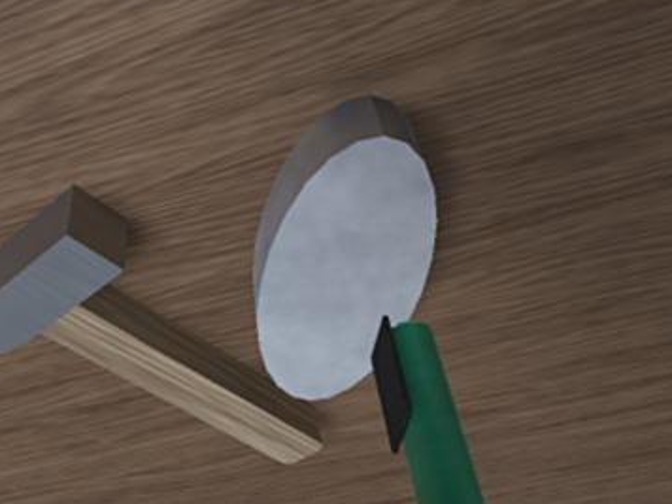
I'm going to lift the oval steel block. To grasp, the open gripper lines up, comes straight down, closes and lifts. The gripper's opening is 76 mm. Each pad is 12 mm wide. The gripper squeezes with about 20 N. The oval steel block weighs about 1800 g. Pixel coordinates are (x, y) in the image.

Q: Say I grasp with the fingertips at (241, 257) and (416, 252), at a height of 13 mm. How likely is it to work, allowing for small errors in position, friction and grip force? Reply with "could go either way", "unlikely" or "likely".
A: could go either way
